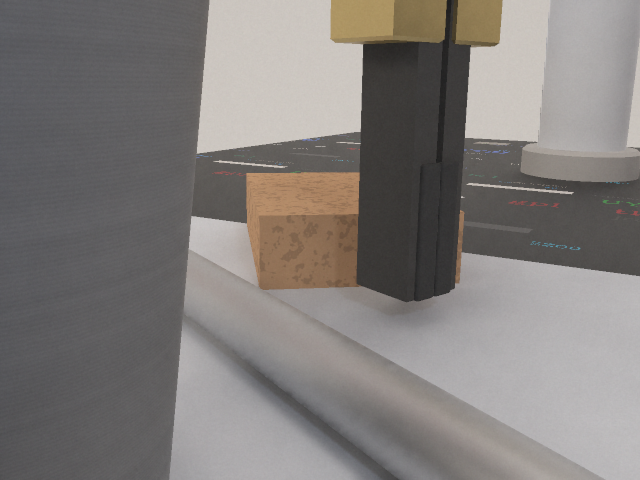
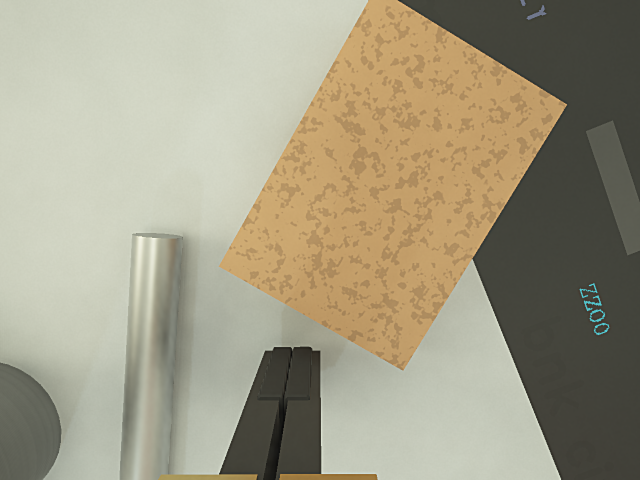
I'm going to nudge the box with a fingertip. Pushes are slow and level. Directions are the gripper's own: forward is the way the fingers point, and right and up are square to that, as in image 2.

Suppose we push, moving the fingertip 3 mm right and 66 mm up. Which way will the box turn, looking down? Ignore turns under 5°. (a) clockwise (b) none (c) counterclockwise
a

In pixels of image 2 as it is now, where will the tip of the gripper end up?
(299, 205)

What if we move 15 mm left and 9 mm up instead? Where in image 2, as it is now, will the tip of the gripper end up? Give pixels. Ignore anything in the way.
(253, 355)

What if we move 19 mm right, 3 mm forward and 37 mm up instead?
(343, 282)

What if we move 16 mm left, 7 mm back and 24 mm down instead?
(249, 447)
